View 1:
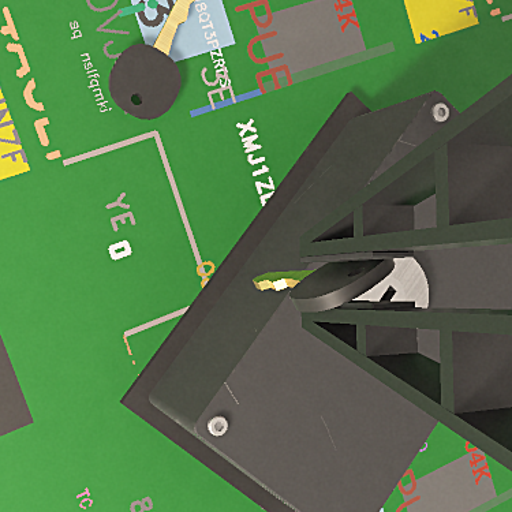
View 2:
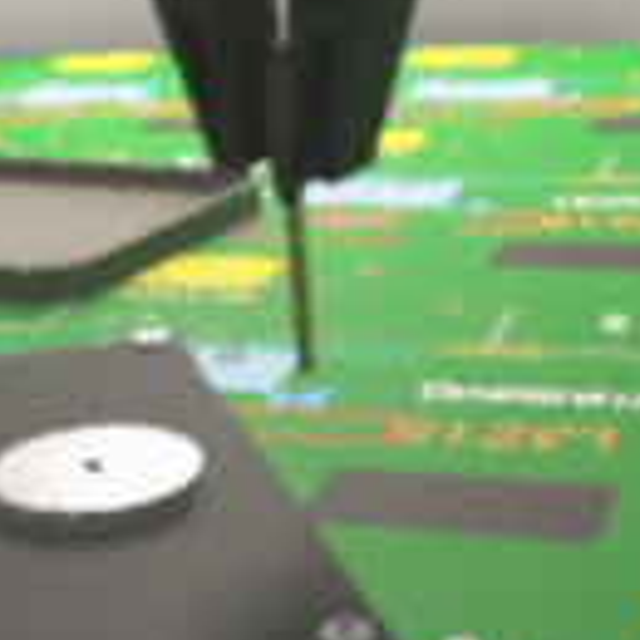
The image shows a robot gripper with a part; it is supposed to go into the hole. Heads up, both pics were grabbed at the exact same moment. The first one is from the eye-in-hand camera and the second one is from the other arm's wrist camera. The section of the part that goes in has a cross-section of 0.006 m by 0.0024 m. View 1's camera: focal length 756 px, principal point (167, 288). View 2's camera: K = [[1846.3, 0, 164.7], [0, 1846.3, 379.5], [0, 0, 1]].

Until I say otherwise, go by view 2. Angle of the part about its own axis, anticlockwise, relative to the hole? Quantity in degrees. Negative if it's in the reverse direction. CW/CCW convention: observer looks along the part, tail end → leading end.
-22

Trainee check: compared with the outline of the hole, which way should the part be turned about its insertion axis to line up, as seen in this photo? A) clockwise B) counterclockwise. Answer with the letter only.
B

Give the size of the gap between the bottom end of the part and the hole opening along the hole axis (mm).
1.4 mm

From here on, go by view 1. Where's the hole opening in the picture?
(387, 296)

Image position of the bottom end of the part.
(256, 281)

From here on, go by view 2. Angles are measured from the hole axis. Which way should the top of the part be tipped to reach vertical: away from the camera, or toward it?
away

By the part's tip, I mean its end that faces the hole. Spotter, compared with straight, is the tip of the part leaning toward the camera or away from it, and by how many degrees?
Away from the camera, 6°

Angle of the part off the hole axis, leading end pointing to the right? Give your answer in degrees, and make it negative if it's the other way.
1

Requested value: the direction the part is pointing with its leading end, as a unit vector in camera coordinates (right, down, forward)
[0.10, 0.91, 0.41]

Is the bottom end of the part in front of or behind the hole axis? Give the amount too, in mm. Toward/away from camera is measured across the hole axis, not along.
Behind, 28.9 mm

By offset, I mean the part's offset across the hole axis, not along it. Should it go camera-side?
Yes.

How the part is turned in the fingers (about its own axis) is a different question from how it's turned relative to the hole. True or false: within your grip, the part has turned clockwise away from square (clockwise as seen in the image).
False

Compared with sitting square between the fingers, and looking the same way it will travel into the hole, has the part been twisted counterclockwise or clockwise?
counterclockwise

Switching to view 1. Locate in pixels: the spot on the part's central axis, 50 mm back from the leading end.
(370, 278)

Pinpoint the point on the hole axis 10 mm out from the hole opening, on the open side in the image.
(407, 298)

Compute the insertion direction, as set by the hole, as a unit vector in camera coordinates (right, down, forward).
[-0.29, -0.04, 0.95]

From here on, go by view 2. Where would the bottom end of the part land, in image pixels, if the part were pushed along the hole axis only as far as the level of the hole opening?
(308, 381)

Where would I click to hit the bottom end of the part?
(307, 372)

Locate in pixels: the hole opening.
(93, 466)

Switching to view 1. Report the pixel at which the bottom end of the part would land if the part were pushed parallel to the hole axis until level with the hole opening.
(254, 281)
